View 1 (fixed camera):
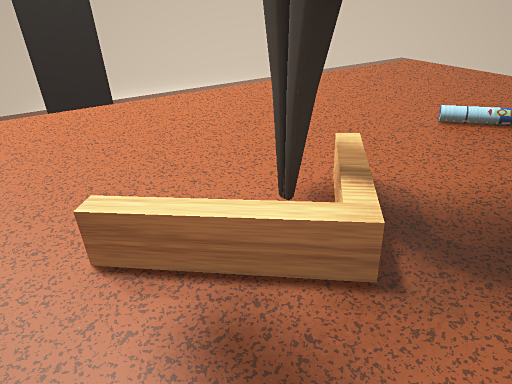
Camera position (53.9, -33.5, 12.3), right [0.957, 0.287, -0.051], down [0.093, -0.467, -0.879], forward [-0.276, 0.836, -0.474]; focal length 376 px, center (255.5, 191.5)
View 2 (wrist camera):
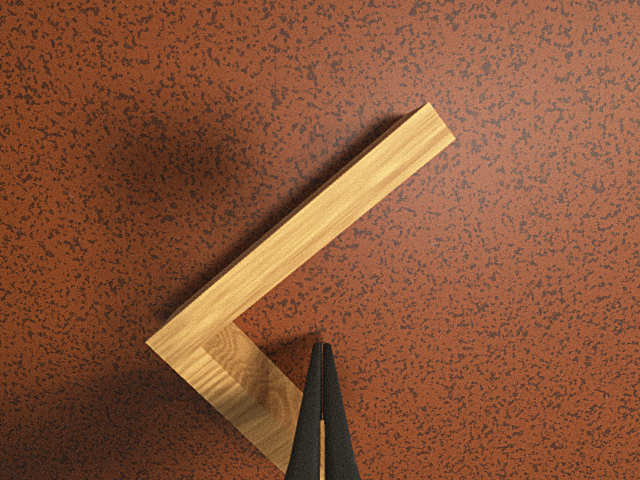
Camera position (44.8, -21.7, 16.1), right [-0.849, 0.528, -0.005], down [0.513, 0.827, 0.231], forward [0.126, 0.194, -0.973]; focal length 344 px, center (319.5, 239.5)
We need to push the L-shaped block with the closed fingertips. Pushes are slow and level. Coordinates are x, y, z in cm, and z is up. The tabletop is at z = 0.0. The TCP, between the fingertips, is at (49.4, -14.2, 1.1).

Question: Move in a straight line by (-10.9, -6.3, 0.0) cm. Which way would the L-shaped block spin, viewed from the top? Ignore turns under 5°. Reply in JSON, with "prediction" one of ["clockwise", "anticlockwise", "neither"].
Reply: {"prediction": "neither"}

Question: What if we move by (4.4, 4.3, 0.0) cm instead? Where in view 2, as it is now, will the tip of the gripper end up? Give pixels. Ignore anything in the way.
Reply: (294, 449)

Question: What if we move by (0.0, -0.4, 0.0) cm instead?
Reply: (317, 339)
